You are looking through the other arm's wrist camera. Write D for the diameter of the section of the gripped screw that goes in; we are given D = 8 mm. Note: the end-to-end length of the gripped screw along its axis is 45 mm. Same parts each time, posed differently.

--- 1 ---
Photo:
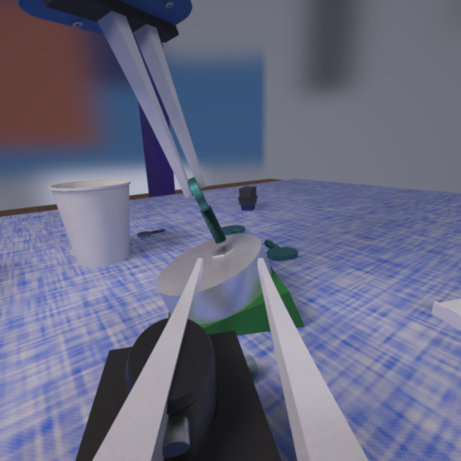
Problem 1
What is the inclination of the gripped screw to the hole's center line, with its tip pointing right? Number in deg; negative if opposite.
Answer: 3

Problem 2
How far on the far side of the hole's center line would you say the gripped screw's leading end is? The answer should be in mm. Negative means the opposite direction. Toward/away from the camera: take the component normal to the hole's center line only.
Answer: 3.1

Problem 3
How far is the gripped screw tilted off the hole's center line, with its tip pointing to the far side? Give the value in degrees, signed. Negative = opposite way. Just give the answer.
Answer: -1
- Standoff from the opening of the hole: 5.0 mm

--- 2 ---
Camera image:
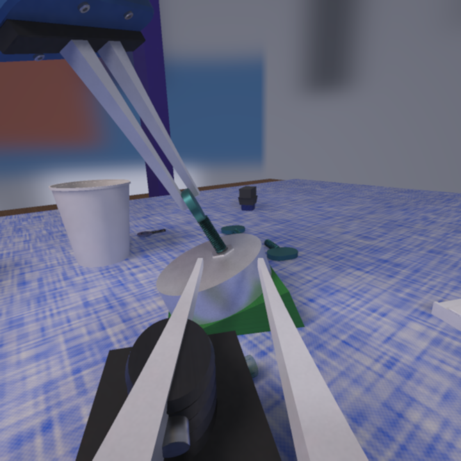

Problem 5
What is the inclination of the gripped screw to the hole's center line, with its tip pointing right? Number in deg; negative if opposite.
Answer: 9

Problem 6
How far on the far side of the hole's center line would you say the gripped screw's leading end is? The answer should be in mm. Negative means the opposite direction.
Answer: 0.1

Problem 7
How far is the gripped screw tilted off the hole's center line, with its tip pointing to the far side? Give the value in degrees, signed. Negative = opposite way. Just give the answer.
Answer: -2
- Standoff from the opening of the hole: 0.7 mm

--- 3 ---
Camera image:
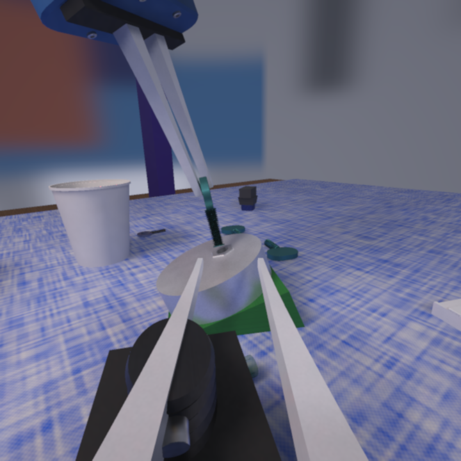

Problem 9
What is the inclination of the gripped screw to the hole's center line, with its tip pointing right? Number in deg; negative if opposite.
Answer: -10

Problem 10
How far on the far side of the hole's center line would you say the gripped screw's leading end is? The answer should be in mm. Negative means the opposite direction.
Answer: -1.5

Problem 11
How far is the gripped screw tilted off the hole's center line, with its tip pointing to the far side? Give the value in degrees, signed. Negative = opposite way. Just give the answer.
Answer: -19
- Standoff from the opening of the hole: 4.1 mm

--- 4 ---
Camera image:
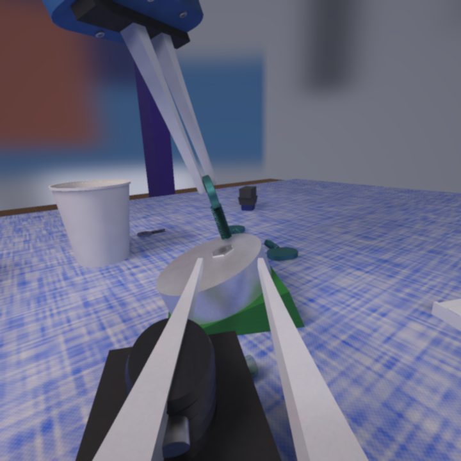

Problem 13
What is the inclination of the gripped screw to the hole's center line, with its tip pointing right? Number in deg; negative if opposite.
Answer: -3

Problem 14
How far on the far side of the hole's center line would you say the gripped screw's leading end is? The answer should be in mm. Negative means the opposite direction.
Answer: 13.8

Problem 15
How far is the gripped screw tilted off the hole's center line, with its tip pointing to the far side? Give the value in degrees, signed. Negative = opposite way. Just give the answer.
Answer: 1
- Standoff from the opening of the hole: 2.0 mm

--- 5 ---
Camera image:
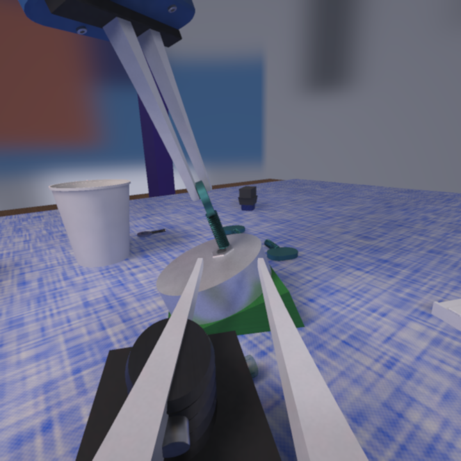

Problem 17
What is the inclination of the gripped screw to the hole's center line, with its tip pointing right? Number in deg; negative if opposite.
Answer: -1

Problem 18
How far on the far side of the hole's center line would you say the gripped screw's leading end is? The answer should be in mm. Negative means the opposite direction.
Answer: 0.7

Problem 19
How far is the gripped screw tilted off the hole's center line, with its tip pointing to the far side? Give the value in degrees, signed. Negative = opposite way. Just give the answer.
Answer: 0
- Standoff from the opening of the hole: 1.6 mm

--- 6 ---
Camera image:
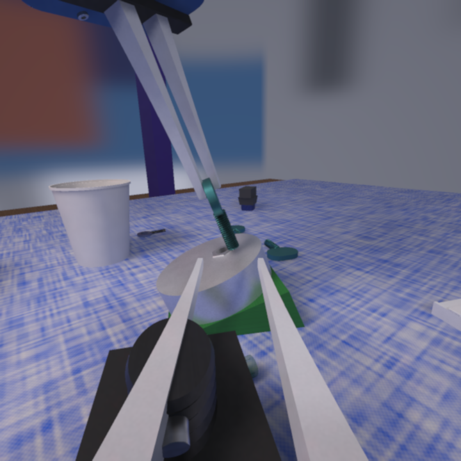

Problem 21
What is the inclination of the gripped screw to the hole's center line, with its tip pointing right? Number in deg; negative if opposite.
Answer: 0

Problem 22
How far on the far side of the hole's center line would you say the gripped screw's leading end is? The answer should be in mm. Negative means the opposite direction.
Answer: -9.4

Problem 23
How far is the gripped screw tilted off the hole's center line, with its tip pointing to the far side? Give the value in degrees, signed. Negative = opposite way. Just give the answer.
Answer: 0
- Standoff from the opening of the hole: 2.6 mm

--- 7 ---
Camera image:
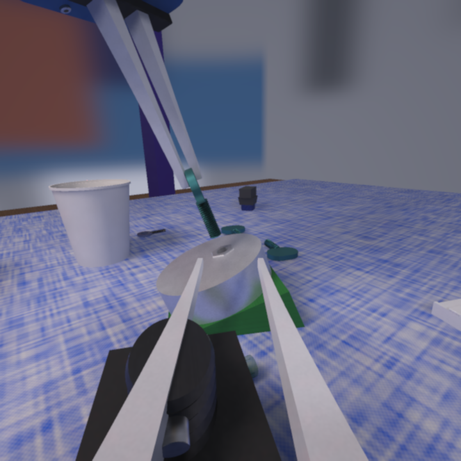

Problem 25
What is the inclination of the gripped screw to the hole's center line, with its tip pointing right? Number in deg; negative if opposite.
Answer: 0

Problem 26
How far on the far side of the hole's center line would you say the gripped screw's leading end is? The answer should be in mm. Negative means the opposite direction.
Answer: 0.0

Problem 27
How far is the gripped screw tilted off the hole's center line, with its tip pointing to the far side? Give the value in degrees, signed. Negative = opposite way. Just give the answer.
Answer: 0
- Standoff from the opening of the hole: 11.0 mm

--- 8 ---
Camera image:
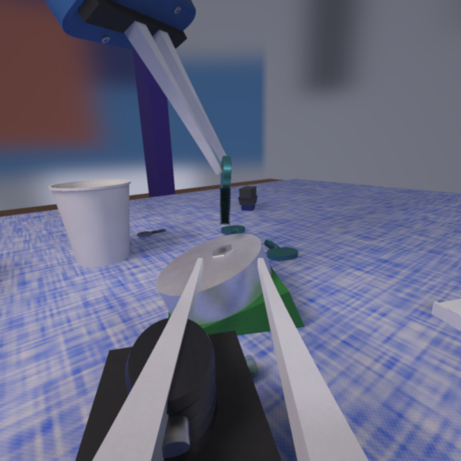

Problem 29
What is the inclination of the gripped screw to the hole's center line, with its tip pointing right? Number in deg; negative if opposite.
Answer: -23

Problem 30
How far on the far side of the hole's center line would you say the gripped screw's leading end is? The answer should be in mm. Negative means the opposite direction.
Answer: 9.4

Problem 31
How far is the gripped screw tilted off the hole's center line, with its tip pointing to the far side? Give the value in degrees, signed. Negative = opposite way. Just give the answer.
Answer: -17
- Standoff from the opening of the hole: 12.7 mm
